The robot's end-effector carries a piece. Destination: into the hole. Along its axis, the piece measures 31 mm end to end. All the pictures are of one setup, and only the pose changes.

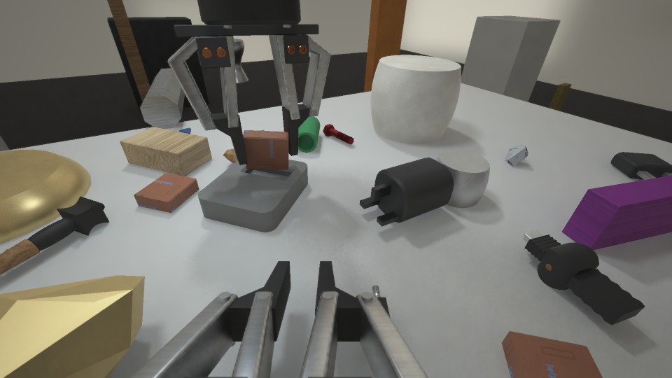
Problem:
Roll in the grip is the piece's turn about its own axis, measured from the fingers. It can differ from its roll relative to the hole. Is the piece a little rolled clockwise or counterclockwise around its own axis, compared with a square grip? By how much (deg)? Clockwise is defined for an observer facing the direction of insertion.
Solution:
19° clockwise
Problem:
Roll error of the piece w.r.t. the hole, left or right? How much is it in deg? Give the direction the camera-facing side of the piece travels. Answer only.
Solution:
23° right
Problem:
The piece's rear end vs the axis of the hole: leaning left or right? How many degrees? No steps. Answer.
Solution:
2° right
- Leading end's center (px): x=268, y=165
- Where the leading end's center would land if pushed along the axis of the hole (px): x=268, y=169

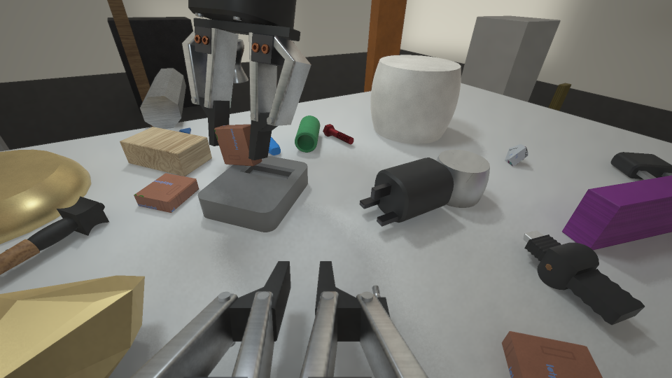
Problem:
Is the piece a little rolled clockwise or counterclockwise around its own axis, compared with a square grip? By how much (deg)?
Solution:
0°
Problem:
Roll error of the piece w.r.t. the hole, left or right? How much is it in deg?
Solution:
13° left
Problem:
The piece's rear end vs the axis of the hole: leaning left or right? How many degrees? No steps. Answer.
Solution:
7° left
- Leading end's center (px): x=243, y=163
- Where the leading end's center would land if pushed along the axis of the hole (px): x=244, y=168

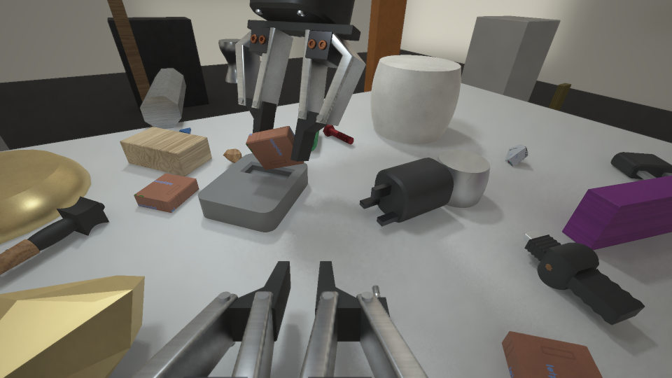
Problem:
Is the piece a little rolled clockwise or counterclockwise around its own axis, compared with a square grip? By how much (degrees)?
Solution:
25° counterclockwise
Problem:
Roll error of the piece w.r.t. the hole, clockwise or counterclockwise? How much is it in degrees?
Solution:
10° counterclockwise
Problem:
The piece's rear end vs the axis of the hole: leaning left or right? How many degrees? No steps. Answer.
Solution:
23° left
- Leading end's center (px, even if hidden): x=285, y=162
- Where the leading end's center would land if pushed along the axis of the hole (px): x=286, y=173

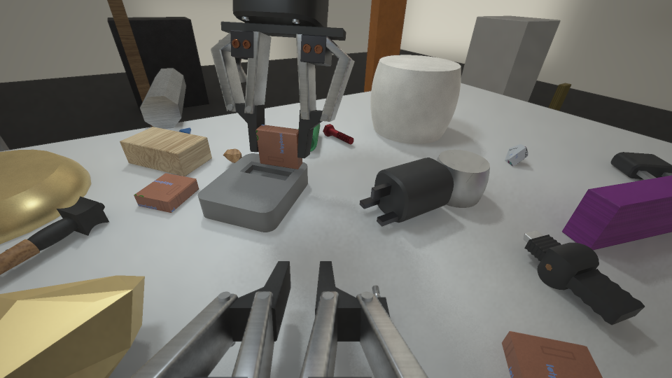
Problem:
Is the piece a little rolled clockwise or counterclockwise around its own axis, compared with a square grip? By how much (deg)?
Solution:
2° clockwise
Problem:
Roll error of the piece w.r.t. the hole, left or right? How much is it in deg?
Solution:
3° right
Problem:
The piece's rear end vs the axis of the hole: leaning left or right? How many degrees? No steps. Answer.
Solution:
0°
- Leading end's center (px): x=281, y=164
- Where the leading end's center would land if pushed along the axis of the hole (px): x=281, y=167
